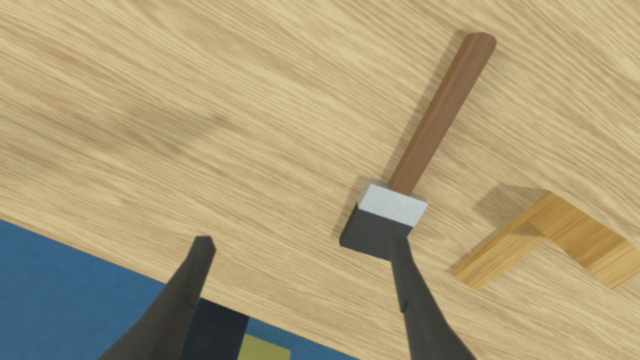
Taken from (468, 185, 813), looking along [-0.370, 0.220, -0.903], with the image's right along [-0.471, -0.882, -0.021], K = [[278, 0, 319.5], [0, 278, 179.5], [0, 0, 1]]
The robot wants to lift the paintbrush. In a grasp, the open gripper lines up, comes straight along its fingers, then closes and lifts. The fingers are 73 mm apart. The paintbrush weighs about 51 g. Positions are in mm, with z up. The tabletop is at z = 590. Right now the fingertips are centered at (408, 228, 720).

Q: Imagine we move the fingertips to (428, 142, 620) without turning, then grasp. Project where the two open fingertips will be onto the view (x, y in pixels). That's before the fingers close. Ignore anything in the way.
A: (357, 74) and (470, 73)

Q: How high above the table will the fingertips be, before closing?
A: 30 mm

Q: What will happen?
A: The fingers miss it, and close on air.

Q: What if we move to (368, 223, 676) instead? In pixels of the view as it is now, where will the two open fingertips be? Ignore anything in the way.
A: (286, 240) and (407, 241)

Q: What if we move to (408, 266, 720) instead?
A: (147, 273) and (309, 275)

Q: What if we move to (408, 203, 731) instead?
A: (258, 236) and (462, 238)

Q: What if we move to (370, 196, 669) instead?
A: (324, 214) and (445, 215)
